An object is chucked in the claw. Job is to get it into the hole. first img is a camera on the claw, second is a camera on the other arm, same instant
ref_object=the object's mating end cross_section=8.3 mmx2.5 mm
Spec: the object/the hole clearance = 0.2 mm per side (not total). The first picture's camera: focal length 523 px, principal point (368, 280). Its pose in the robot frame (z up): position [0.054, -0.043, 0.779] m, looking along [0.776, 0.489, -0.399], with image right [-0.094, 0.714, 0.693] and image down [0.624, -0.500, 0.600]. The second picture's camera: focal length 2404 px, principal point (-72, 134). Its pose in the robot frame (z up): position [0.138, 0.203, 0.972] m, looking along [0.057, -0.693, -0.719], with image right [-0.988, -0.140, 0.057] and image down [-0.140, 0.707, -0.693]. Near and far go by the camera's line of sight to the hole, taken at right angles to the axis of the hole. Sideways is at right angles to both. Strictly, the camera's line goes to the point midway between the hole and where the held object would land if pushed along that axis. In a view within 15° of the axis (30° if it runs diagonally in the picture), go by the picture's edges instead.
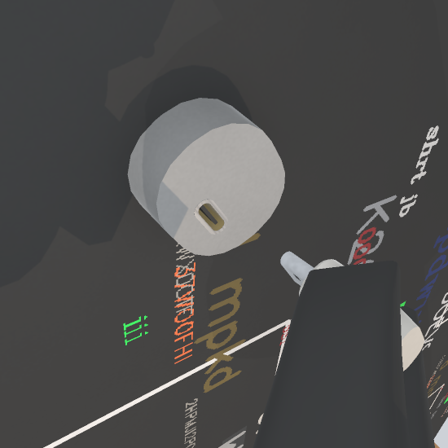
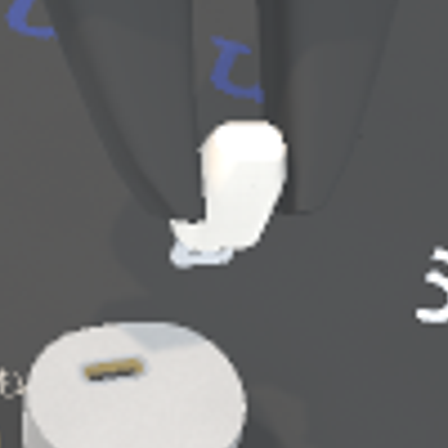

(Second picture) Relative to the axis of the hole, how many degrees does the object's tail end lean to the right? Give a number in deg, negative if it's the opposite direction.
7

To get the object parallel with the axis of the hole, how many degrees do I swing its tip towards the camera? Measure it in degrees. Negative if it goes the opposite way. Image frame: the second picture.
3

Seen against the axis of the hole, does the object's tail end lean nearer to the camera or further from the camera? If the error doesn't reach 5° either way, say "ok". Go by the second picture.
ok

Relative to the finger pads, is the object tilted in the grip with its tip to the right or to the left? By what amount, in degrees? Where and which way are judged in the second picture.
0°

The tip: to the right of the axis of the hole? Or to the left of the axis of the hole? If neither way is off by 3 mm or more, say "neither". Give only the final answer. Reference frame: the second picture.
right

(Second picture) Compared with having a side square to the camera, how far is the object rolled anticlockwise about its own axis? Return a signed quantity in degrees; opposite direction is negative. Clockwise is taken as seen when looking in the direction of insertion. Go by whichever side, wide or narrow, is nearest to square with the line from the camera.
35
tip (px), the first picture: (292, 266)
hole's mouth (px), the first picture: (211, 217)
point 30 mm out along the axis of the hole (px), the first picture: (313, 314)
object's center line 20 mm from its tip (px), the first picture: (386, 334)
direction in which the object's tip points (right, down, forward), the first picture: [-0.74, -0.49, 0.46]
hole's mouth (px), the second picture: (113, 369)
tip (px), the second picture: (200, 257)
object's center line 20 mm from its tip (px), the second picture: (240, 163)
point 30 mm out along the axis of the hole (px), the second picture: (139, 226)
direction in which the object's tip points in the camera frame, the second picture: [-0.17, 0.63, 0.76]
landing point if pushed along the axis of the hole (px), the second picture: (175, 376)
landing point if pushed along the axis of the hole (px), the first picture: (203, 183)

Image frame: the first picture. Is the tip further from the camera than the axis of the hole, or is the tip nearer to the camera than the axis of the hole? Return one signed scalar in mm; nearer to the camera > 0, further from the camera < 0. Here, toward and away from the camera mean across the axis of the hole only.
7.9

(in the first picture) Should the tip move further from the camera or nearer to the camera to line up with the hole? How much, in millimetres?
further, 7.9 mm
